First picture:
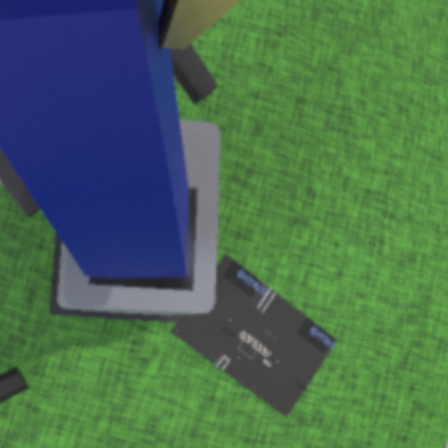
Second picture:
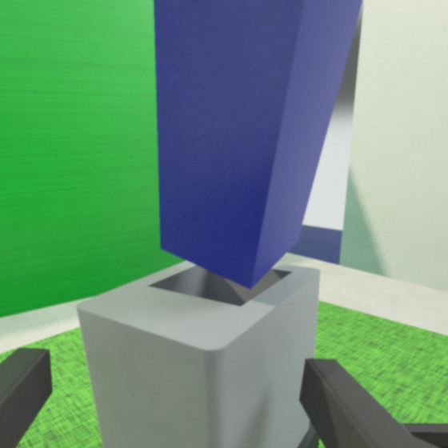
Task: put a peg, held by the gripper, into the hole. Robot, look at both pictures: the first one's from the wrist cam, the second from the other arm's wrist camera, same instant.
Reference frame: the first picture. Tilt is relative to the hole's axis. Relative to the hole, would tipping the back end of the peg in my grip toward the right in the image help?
Yes
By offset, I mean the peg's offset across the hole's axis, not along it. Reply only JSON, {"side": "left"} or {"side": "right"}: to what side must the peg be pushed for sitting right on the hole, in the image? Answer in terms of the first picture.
{"side": "right"}
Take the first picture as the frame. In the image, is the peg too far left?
Yes
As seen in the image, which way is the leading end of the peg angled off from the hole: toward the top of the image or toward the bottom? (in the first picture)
bottom
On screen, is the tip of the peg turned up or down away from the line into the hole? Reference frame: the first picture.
down
